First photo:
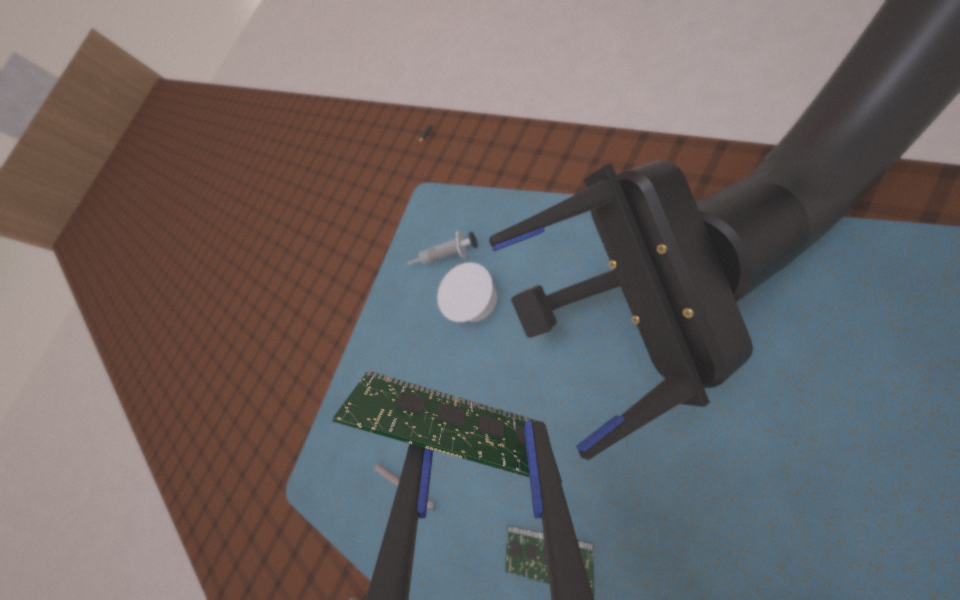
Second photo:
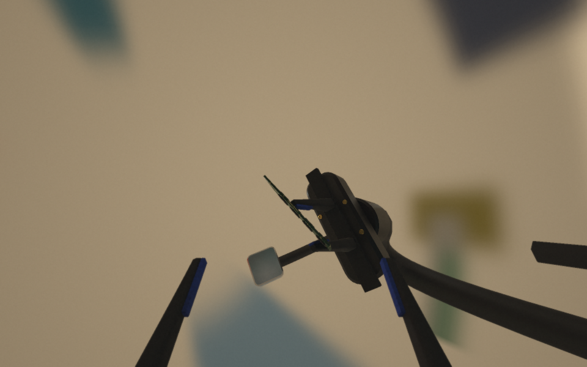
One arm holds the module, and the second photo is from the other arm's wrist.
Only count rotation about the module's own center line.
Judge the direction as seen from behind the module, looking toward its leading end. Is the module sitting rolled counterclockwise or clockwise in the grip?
Clockwise
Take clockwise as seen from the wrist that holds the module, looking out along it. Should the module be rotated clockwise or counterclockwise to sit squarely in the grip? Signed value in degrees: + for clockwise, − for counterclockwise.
-18
